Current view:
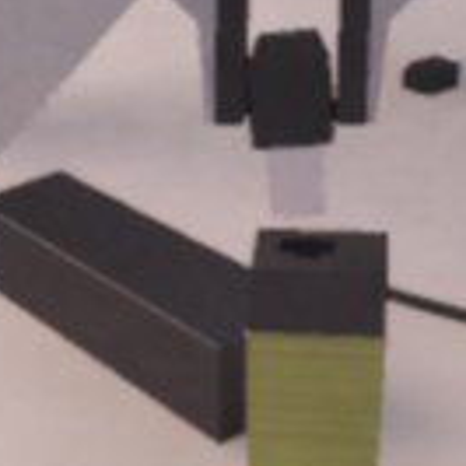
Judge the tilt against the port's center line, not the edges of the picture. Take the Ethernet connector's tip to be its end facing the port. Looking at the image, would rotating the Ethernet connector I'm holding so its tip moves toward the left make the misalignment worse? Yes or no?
No
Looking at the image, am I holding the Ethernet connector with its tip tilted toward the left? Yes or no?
No
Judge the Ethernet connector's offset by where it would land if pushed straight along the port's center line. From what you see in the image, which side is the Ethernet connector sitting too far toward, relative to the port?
The left
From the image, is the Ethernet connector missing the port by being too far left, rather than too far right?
Yes
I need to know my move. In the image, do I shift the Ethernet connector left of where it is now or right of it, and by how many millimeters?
Right of it, 2 mm
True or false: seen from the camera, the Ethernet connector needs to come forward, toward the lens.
False
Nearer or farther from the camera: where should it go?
farther
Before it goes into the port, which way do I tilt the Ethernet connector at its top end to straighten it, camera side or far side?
Camera side
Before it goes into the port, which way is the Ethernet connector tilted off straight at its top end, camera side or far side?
Far side
